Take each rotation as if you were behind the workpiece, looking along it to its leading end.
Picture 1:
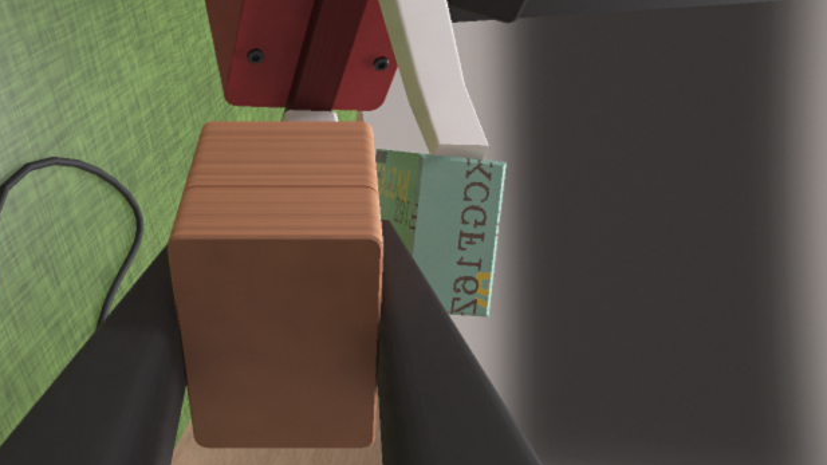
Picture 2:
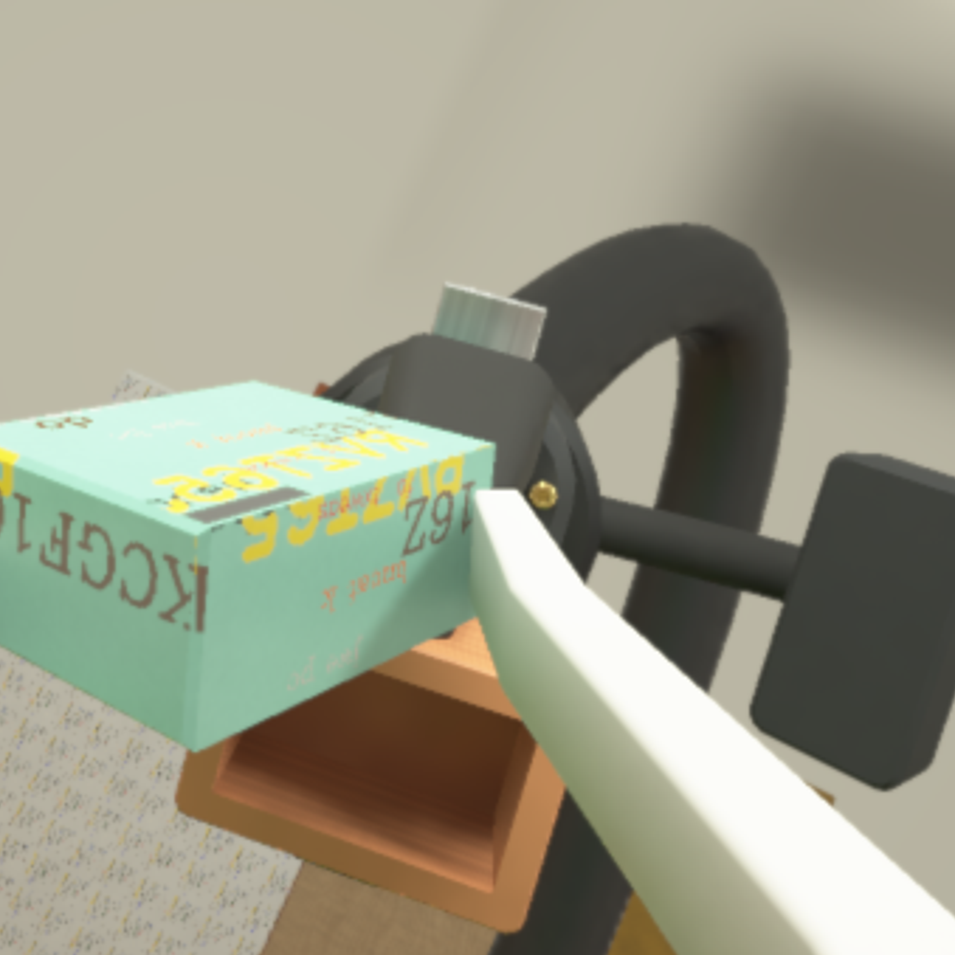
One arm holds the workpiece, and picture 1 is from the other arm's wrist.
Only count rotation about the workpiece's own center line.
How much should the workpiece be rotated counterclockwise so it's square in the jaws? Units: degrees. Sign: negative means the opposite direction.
6
